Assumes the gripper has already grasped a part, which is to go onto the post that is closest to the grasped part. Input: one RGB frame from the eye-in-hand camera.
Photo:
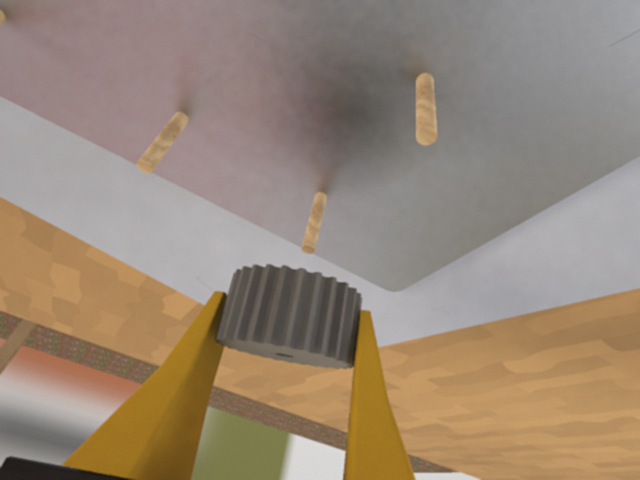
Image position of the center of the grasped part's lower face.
(297,289)
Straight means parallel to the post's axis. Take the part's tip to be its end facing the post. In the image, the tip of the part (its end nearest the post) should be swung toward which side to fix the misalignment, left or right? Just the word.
right
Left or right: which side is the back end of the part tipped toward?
Right
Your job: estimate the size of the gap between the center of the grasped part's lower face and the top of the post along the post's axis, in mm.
20 mm
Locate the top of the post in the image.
(308,249)
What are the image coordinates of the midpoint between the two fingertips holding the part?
(293,310)
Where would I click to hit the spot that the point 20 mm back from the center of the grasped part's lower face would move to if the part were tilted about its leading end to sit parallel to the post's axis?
(285,339)
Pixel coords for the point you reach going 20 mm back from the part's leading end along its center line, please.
(286,344)
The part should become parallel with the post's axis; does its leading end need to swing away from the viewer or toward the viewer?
Away
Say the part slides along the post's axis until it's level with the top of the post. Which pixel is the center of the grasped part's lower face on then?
(307,247)
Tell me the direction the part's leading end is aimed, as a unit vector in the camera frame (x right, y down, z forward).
[0.17, -0.89, 0.42]
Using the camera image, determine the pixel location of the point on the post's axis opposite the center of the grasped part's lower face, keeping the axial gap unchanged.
(298,291)
